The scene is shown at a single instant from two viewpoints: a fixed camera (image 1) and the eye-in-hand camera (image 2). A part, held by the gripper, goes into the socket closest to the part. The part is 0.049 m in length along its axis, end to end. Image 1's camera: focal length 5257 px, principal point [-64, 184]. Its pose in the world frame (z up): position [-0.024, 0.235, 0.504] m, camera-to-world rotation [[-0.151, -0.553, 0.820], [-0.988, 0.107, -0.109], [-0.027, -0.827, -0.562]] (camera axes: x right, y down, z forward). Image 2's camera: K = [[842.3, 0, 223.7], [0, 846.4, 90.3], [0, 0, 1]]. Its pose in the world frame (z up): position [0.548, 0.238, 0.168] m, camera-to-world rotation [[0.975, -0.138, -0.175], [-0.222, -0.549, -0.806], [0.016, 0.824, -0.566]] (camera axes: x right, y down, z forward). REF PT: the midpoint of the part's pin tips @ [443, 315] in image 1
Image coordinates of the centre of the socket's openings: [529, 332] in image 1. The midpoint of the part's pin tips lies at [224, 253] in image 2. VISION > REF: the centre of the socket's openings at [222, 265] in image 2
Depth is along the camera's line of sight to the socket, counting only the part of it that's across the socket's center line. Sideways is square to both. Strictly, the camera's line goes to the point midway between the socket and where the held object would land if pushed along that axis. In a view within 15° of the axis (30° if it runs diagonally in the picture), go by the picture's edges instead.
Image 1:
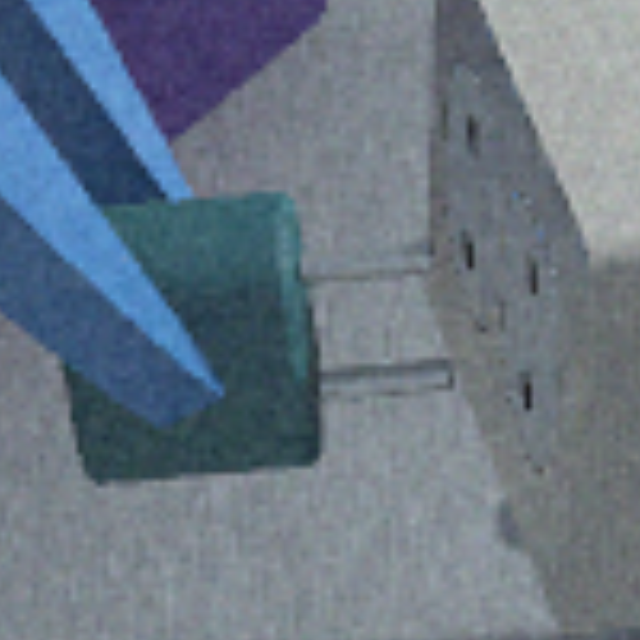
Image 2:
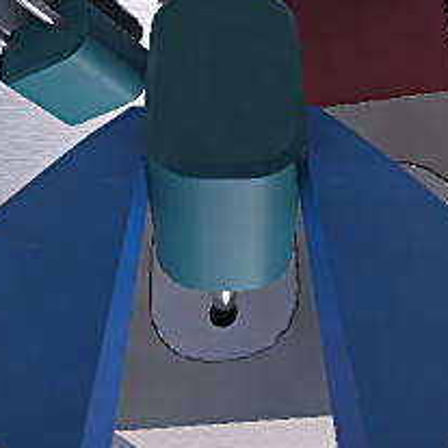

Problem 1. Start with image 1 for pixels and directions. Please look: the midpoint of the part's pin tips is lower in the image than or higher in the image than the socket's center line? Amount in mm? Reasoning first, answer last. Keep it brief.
Tip at [443, 315], socket at [529, 332]
Gap along the axis ≈ 10.8 mm
Pushed straight in, it lands at [525, 306]
Its miss has a component of 26.5 px toward the top of the picture
Scale that way ≈ 7.7 px/mm
Offset = 26.5 / 7.7 = 3.4 mm
=> higher, 3.4 mm
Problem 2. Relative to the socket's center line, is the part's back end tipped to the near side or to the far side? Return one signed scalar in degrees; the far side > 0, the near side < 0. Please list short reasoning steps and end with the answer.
If it were straight, the part would be seen about 78° from end-on
It's seen about 94° from end-on
Its back end leans 94 - 78 = 16° to the far side, so its tip points to the near side
=> 16
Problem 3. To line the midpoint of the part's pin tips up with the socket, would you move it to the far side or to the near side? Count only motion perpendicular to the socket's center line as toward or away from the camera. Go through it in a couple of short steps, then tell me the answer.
Image 1: tip at [443, 315], socket at [529, 332]
Image 2: tip at [224, 253], socket at [222, 265]
Let g be the gap along the axis, d the offset away from image 1's camera, and s the offset downward in image 1
s ≈ -3.4 mm
In image 1 it looks 10.7 mm out along the axis: 0.98 g + 0.22 d = 10.7
In image 2 it looks 1.4 mm across the axis (right is positive): 0.99 d - 0.16 s = 1.4
Solving: g = 10.7 mm, d = 0.9 mm
=> near side
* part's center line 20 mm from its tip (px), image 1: [290, 329]
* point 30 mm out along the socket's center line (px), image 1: [303, 358]
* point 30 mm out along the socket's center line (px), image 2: [182, 197]
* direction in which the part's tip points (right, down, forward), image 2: [0.00, 0.67, 0.74]
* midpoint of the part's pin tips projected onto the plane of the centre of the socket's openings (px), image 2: [236, 275]
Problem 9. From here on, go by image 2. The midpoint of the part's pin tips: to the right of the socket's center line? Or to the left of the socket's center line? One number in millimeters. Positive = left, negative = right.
-1.4
